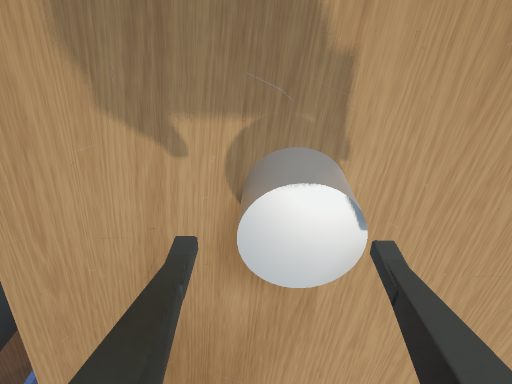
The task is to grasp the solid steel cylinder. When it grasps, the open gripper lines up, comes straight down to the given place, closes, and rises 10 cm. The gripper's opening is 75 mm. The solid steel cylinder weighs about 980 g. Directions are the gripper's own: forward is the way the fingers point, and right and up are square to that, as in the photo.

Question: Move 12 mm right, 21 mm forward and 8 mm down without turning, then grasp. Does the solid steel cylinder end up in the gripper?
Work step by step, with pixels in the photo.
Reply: Open fingertips: (230, 230) and (379, 233)
Their height above the table: 33 mm
Way in: clear.
The fingers overlap it by 10 mm from their tips.
Width at the pads: 60 mm
Once gripped, the pads press on it head-on.
Weight: about 980 g
Center of mass: (297, 216), 2 mm horizontally from the middle of where it's gripped
The pads can hold that.
Answer: Yes.
